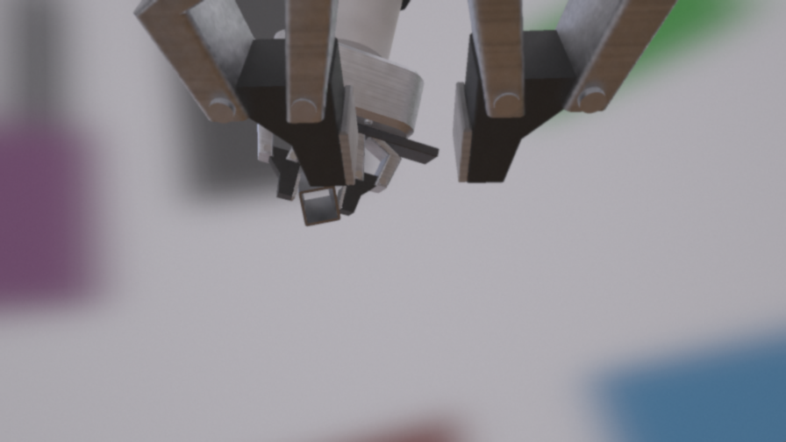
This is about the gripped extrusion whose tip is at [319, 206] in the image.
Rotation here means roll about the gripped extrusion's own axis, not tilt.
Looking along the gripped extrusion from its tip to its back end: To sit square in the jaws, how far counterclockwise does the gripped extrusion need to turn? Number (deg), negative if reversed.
-26.1
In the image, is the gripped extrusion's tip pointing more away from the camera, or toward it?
Toward
